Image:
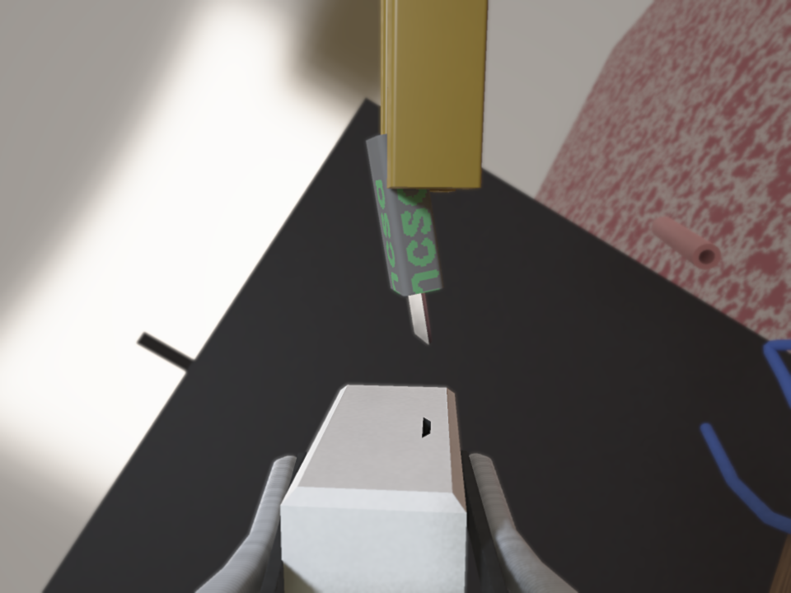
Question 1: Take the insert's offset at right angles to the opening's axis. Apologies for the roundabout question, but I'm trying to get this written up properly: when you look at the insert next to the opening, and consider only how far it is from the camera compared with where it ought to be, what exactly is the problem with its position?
It's too far from the camera
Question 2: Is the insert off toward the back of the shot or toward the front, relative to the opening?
Toward the back
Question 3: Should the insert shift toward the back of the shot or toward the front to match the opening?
Toward the front
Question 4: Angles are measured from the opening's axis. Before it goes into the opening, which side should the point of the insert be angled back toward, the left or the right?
It should be angled back toward the left.
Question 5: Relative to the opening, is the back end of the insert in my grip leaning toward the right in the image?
No
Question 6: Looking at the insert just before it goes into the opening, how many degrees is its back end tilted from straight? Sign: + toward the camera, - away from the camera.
+4°
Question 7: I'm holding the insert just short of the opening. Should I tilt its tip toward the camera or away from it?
Toward the camera.
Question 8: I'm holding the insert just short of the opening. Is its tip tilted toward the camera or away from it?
Away from the camera.
